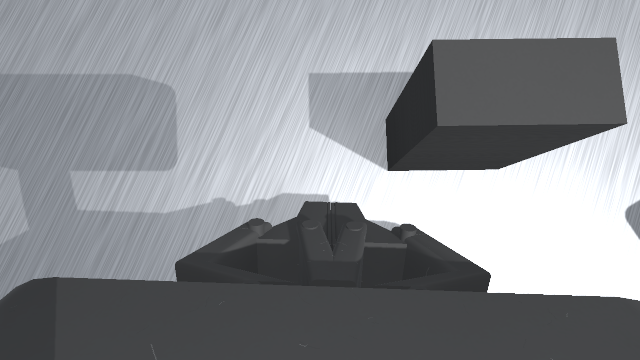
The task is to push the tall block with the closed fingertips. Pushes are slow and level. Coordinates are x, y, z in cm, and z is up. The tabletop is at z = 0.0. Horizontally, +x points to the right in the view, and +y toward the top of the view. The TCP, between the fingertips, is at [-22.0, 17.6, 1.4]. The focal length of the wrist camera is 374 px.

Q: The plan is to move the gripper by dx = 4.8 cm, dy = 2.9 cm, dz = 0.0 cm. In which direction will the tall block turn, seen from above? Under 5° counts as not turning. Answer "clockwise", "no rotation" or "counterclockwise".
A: no rotation

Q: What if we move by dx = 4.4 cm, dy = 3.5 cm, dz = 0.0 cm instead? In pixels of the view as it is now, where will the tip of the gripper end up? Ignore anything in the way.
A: [451, 131]

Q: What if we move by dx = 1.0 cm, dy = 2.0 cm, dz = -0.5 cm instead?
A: [356, 174]

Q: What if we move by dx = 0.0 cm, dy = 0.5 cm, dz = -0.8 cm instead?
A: [328, 215]
